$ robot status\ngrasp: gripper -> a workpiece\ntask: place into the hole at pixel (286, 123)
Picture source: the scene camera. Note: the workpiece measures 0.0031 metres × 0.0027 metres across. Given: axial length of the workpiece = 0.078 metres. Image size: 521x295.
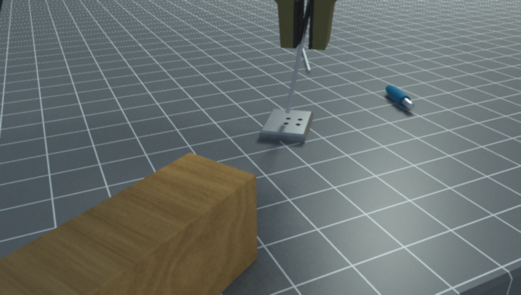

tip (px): (287, 112)
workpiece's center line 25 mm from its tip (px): (294, 79)
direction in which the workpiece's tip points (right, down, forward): [-0.12, 0.75, 0.65]
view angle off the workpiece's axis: 54 deg
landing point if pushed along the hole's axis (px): (287, 121)

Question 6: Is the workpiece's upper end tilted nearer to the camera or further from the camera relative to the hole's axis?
nearer

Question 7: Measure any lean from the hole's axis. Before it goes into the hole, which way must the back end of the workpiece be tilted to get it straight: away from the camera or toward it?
The back end must be tilted 14° away from the camera.

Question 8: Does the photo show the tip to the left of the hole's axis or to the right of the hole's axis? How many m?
0.001 m right

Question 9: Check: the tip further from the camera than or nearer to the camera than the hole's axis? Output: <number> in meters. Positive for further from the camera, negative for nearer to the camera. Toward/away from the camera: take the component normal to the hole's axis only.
0.004

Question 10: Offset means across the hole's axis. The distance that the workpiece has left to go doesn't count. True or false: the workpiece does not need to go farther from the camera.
True

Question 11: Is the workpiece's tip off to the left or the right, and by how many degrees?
The left, 8°
